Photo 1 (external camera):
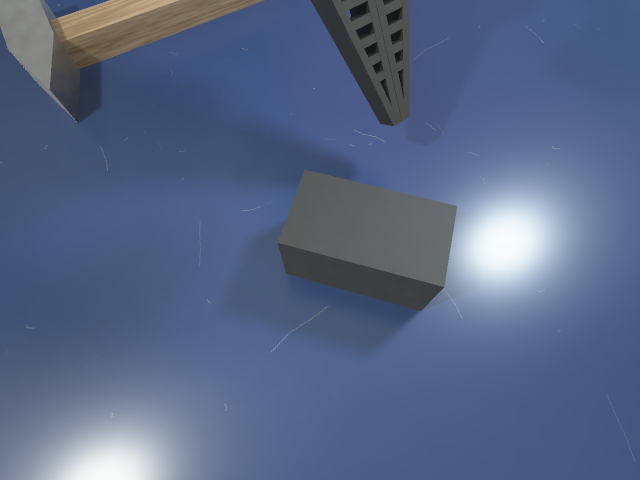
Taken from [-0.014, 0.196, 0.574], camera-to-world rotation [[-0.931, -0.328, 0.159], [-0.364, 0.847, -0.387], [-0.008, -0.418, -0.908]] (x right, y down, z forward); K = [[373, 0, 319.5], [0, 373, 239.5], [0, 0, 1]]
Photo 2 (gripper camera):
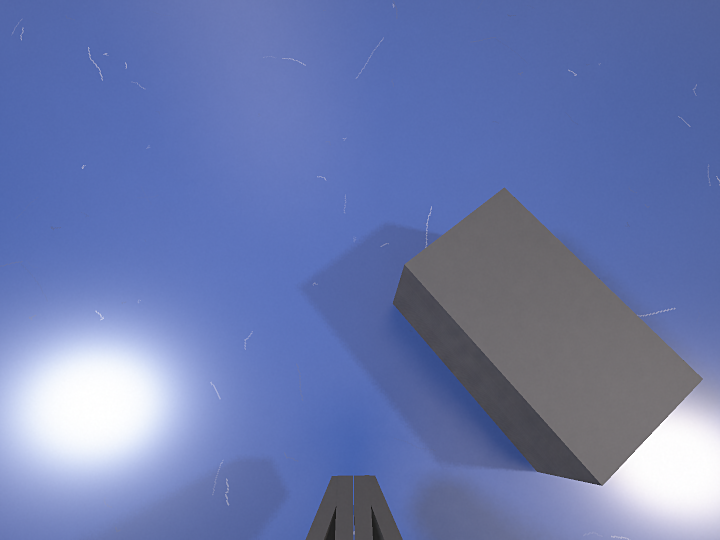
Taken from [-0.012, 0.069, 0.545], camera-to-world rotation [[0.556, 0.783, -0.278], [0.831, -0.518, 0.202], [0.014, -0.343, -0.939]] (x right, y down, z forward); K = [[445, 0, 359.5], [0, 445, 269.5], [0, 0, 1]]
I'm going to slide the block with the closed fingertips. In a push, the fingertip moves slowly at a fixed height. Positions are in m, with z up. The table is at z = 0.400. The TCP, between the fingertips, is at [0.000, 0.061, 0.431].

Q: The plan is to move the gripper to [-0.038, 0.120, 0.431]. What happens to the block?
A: It slides, and turns clockwise by about 30° (seen from above).
